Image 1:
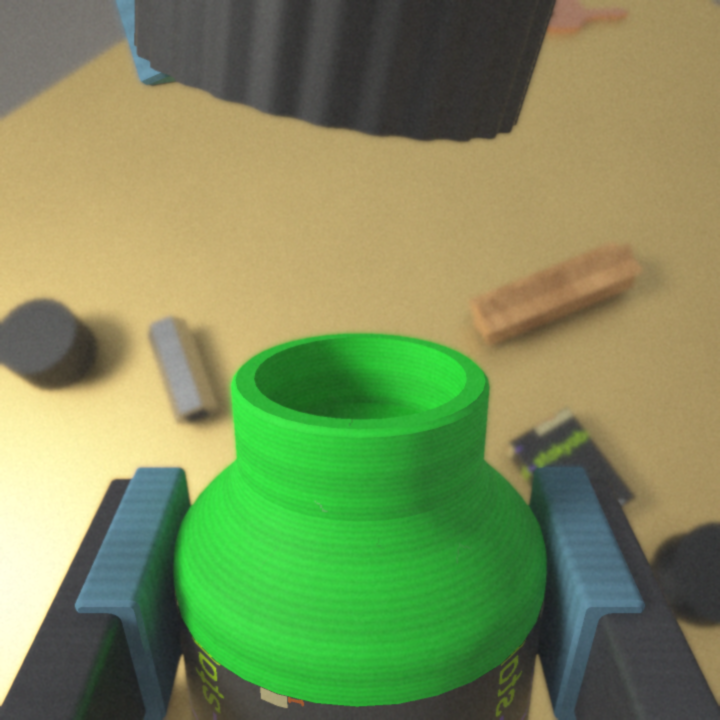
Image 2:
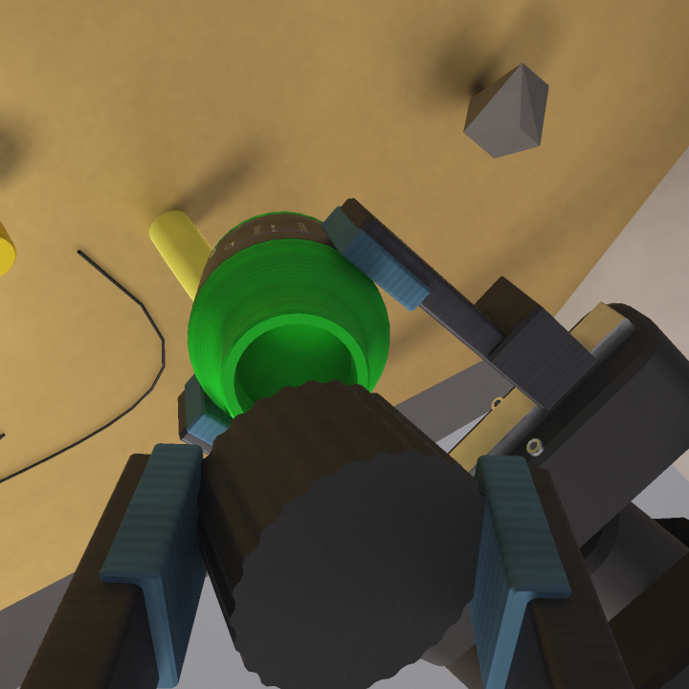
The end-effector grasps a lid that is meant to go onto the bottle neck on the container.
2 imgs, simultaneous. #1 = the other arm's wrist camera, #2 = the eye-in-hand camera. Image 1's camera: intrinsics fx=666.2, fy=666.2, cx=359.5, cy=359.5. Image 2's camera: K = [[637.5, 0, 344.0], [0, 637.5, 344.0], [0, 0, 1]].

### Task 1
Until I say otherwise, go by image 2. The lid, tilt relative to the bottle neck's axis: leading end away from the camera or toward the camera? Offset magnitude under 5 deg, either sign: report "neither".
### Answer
neither
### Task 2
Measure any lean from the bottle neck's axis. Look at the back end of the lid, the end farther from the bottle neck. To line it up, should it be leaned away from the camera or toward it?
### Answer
Toward it
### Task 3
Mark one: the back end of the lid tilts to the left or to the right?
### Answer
right
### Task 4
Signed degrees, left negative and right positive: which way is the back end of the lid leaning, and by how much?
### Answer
+16.8°
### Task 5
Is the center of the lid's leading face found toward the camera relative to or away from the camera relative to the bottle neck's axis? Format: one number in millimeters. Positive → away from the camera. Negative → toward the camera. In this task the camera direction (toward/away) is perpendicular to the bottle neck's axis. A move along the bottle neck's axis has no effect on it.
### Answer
+3.6
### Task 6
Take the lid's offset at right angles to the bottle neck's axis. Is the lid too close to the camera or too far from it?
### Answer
Too far
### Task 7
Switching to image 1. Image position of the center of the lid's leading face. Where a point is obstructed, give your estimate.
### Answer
[333, 76]
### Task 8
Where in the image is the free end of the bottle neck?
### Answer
[360, 372]
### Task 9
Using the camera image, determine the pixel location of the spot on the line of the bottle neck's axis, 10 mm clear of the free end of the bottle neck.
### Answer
[360, 291]
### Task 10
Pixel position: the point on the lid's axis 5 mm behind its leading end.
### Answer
[342, 21]
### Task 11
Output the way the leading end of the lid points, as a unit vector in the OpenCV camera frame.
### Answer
[-0.19, 0.81, 0.55]
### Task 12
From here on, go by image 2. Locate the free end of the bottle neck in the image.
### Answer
[296, 382]
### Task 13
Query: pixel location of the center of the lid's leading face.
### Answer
[308, 488]
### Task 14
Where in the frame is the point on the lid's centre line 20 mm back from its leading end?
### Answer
[363, 567]
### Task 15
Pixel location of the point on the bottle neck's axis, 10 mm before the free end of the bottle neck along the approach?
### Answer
[299, 404]
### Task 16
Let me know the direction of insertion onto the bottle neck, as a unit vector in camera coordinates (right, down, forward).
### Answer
[-0.13, -0.36, 0.92]
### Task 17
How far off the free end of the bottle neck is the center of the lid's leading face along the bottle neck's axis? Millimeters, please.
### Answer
32.6 mm
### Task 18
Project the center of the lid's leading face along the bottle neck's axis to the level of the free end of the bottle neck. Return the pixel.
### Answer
[296, 398]
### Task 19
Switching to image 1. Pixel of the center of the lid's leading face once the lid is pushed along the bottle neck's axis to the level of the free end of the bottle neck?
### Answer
[336, 380]
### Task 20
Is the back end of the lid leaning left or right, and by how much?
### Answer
Right, 10.8°
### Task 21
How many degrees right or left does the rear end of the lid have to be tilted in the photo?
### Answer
10.8° left.
